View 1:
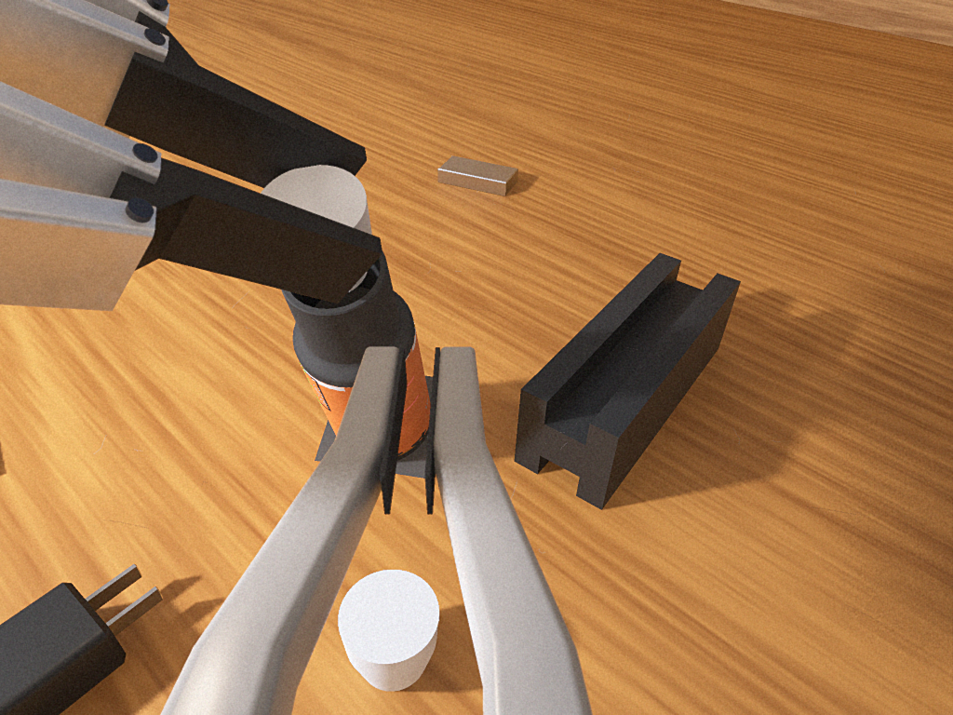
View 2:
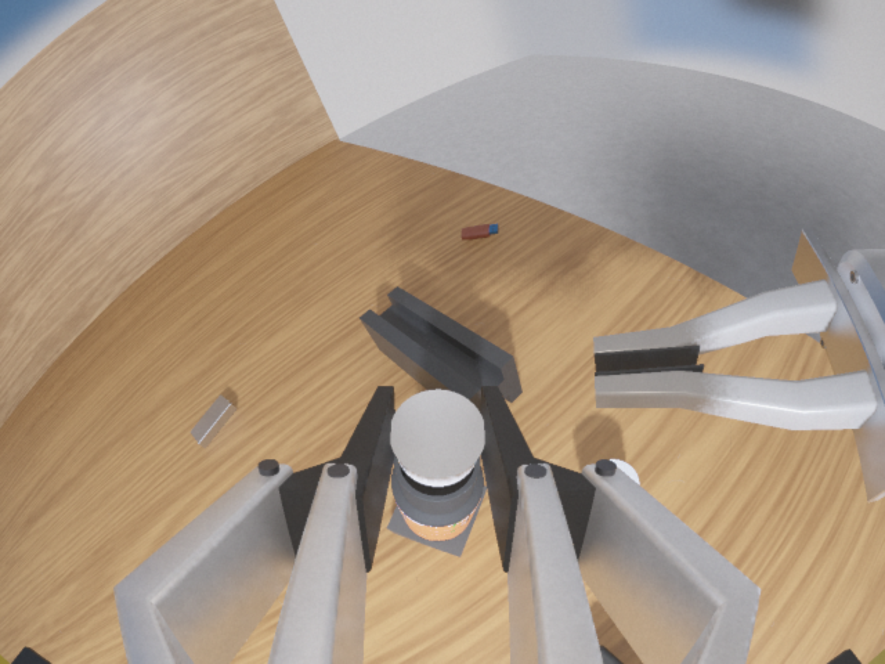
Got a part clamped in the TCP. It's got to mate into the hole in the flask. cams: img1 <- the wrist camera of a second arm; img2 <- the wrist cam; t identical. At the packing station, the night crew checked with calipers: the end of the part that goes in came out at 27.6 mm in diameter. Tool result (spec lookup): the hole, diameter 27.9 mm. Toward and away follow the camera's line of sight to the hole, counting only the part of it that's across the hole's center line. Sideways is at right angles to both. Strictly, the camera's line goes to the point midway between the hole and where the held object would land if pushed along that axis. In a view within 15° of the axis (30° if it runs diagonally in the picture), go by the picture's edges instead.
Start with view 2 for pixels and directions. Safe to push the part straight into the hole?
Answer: Yes. It's lined up and straight, so guide it straight in.
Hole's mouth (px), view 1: (333, 270)
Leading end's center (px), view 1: (332, 268)
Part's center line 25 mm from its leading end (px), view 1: (311, 208)
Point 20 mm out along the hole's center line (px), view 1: (317, 223)
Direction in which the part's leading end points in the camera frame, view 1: [0.03, 0.52, 0.86]
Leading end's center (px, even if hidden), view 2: (437, 458)
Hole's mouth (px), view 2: (437, 459)
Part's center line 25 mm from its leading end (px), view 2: (437, 433)
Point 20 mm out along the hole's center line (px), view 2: (436, 440)
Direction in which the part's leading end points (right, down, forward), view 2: [-0.01, 0.58, 0.82]
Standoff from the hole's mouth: 1.2 mm
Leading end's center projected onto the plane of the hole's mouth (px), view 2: (437, 459)
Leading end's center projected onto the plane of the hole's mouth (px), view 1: (333, 270)
